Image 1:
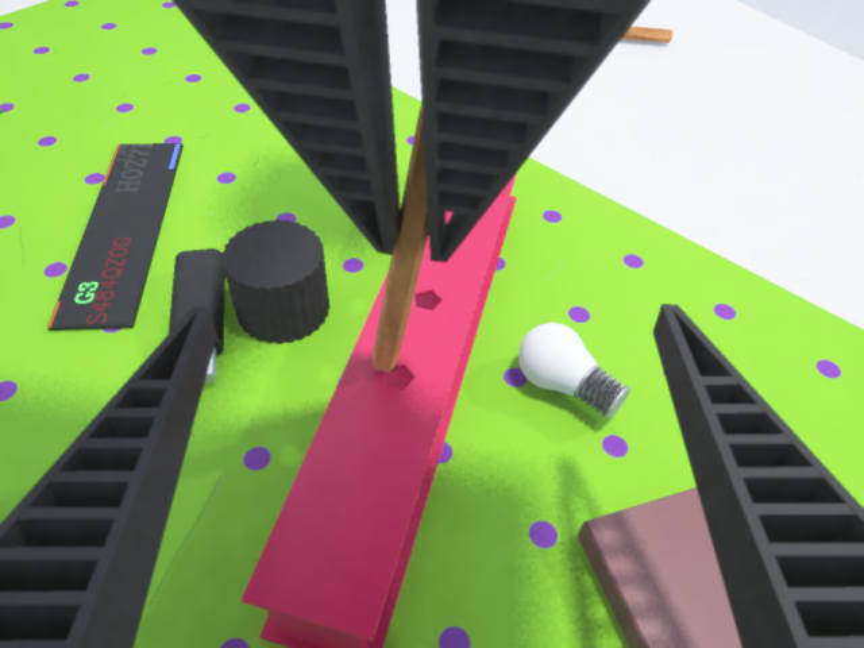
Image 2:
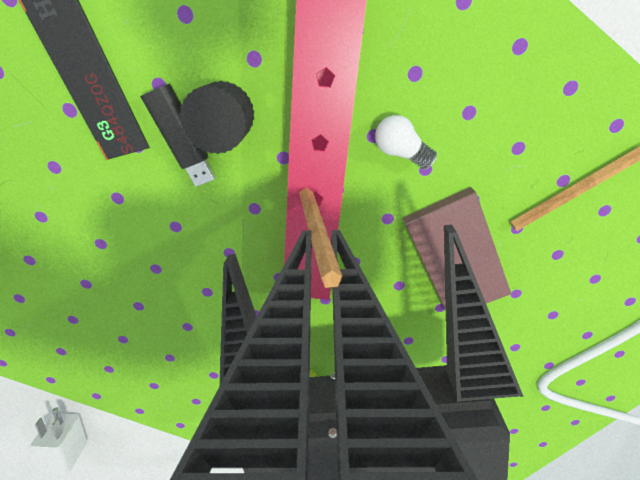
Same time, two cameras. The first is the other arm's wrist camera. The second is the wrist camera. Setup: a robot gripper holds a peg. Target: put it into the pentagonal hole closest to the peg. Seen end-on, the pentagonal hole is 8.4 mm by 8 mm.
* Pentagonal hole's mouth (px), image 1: (398, 376)
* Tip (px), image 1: (384, 362)
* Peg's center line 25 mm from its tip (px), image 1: (396, 303)
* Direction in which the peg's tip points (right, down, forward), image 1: [-0.18, 0.62, 0.77]
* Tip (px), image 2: (305, 193)
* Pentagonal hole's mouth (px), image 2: (314, 199)
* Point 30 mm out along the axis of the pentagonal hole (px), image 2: (314, 224)
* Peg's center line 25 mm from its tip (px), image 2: (311, 213)
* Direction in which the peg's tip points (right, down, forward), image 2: [-0.14, -0.48, 0.87]
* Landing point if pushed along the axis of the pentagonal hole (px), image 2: (305, 193)
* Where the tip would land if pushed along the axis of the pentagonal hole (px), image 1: (384, 363)
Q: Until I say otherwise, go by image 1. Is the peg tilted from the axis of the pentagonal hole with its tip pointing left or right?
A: Left
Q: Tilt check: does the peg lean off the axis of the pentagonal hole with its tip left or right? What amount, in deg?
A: 7.9° left
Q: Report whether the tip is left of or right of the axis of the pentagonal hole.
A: Left
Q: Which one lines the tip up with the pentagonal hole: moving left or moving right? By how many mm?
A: 3.8 mm right
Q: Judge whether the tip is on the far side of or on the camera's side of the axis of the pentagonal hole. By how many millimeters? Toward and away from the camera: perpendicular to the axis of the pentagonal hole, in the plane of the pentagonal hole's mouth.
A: 4.5 mm to the far side
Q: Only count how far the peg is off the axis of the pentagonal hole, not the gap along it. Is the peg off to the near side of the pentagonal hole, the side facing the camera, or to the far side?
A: far
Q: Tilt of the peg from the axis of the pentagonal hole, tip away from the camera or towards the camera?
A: Away
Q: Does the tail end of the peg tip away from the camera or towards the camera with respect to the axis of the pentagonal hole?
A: Towards
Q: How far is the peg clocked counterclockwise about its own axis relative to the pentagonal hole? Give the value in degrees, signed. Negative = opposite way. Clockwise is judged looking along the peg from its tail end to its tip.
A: 5.4
